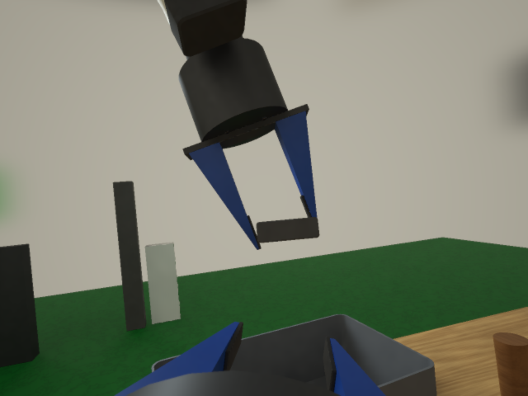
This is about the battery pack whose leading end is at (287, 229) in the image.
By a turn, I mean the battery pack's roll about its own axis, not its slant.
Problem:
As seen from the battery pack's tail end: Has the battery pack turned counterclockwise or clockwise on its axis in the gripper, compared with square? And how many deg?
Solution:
Counterclockwise, 15.4°
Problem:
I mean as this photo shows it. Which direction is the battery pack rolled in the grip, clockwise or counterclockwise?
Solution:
Clockwise
